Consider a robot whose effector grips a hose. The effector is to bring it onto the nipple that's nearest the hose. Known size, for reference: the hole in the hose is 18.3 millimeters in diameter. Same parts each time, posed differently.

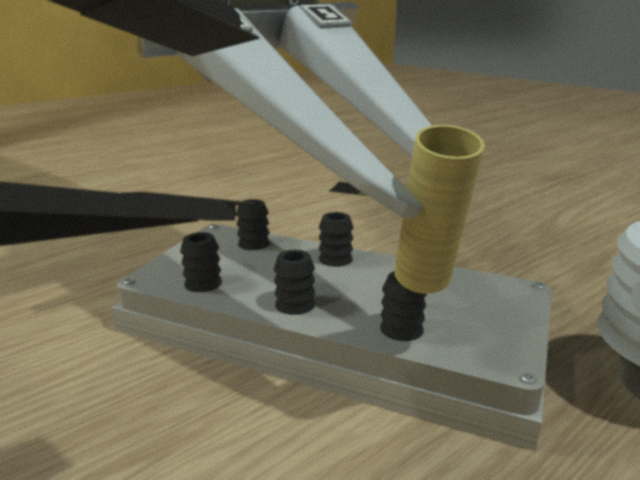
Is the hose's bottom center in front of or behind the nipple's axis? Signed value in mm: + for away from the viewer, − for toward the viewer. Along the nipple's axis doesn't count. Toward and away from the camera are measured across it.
-10

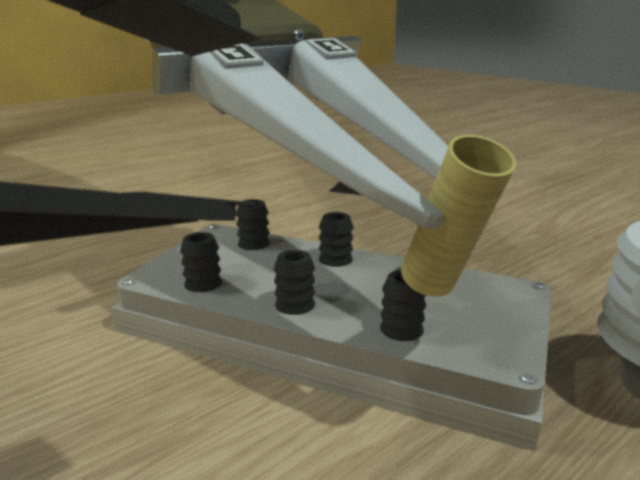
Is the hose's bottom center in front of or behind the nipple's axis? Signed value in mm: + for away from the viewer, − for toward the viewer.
-8

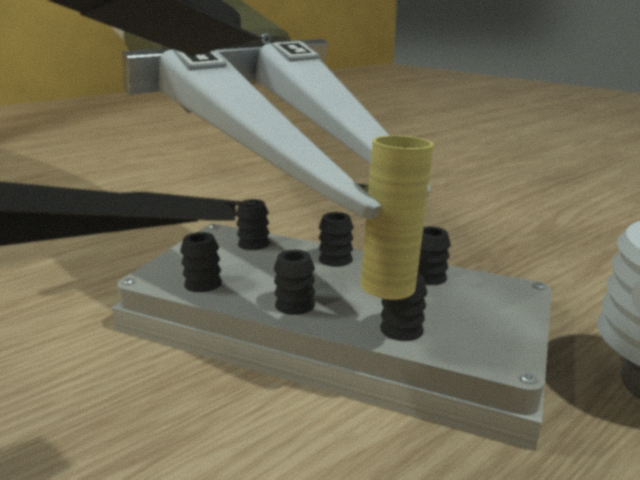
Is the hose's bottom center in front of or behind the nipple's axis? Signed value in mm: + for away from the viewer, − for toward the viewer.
-9

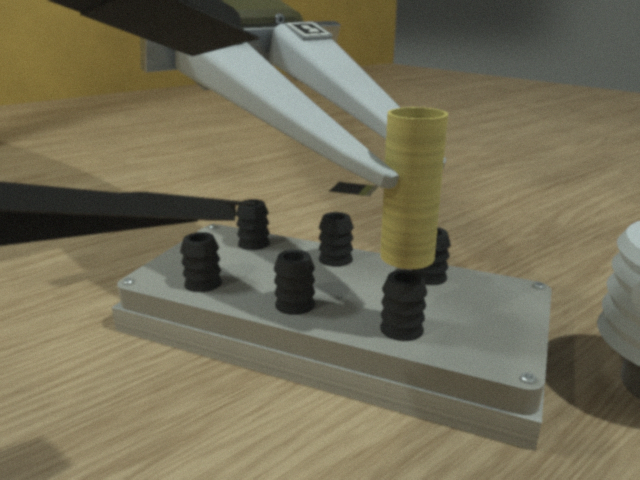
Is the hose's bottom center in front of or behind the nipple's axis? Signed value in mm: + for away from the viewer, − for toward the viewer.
0

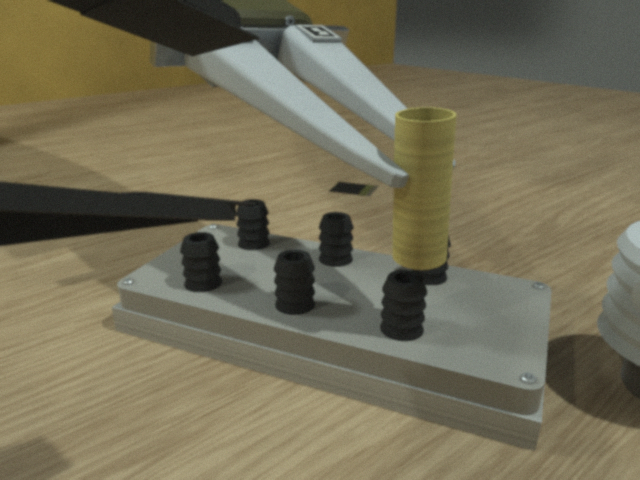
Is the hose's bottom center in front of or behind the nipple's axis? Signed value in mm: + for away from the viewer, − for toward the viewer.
1

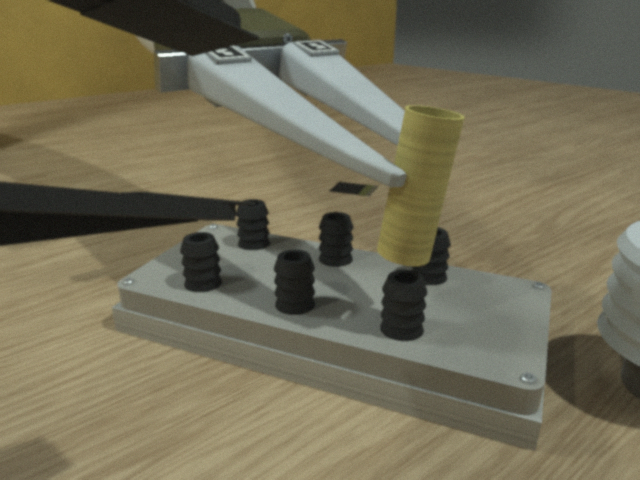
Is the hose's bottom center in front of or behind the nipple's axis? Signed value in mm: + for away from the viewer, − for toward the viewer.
1

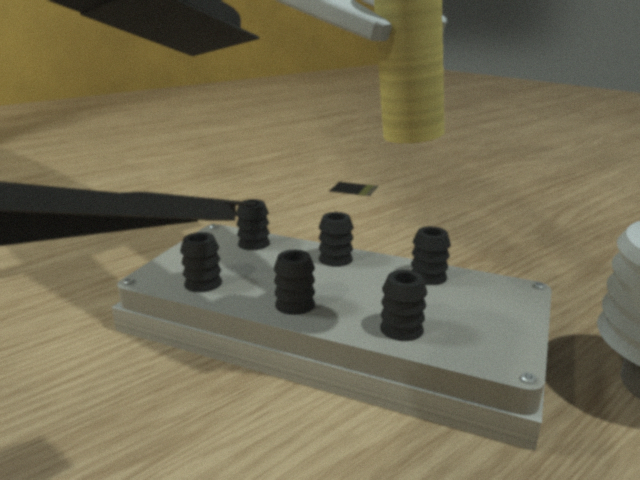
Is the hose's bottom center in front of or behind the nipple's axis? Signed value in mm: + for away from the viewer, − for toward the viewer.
-4

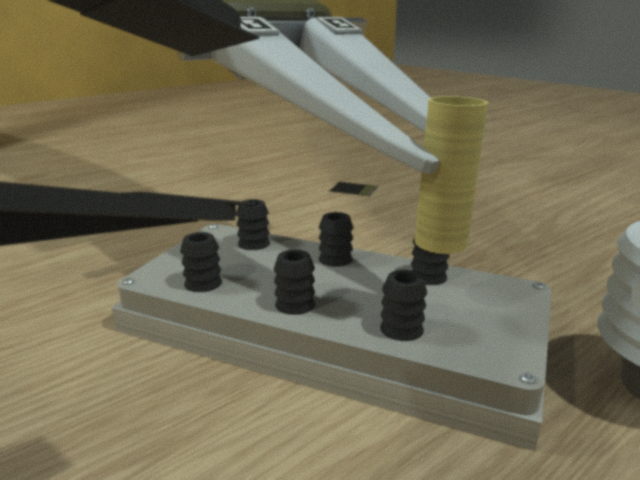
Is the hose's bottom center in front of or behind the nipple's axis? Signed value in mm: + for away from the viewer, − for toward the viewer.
10
